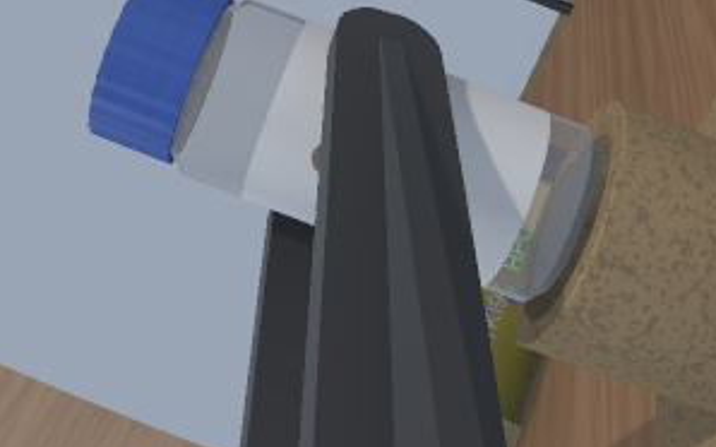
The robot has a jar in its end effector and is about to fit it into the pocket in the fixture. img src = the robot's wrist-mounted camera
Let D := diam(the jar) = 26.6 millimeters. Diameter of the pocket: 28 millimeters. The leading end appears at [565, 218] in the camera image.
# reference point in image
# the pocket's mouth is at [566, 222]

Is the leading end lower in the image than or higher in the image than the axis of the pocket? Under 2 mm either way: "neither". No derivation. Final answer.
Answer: neither
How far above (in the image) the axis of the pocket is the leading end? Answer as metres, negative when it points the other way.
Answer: 0.000
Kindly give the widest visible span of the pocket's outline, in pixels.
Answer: 194 px
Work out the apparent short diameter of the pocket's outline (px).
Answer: 46 px
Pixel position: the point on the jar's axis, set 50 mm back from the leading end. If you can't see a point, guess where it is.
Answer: [238, 94]
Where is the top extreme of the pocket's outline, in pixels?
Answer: [599, 130]
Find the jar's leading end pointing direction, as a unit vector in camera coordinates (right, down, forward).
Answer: [0.93, 0.36, 0.01]
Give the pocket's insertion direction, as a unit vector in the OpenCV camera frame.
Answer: [0.93, 0.36, 0.01]
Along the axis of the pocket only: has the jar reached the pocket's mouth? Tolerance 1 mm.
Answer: Yes
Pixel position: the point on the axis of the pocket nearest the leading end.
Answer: [565, 221]
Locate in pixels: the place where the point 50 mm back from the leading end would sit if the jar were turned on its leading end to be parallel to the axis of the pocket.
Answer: [238, 94]
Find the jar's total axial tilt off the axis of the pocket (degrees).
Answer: 0°
